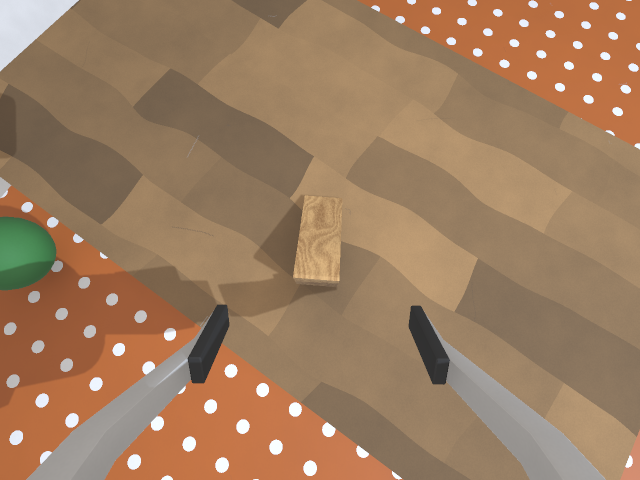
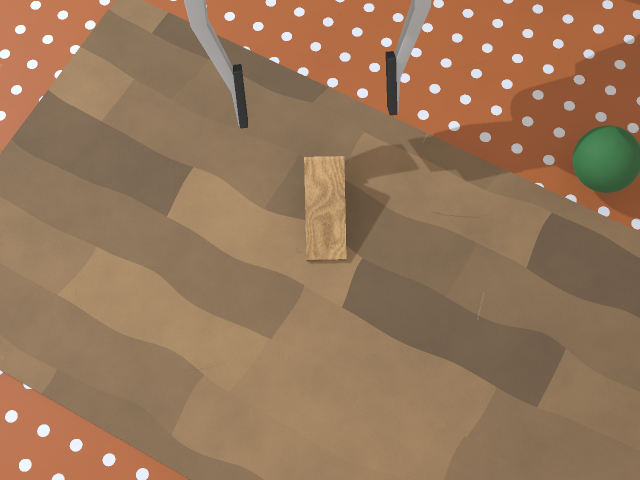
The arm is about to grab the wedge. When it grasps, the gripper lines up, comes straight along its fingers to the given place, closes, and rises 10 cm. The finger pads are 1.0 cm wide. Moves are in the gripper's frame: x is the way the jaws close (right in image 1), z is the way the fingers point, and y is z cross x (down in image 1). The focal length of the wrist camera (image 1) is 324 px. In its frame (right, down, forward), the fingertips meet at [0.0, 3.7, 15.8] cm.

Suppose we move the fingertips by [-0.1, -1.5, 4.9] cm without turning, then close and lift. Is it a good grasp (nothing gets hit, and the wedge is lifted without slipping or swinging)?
Yes.

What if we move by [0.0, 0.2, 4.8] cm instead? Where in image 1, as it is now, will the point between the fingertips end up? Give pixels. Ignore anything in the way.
[319, 274]

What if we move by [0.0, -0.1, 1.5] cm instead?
[319, 298]

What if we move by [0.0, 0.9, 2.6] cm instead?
[319, 303]

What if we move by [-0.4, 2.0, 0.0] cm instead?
[310, 349]

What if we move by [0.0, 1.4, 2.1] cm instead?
[319, 315]

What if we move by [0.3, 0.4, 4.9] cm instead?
[324, 277]
